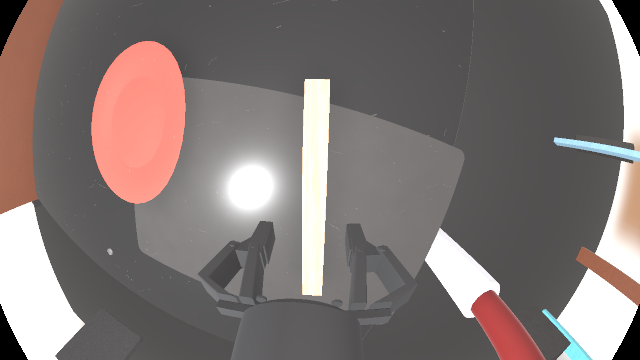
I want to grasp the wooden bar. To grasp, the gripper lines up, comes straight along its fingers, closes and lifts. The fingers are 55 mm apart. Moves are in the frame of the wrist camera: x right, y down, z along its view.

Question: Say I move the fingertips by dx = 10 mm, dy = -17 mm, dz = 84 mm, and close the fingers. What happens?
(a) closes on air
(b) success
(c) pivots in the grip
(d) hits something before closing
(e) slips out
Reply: b

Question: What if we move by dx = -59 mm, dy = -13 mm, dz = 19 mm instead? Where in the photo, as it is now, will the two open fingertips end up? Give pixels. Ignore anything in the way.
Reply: (216, 208) and (273, 211)

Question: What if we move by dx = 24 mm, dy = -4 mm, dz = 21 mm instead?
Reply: (306, 220) and (370, 220)
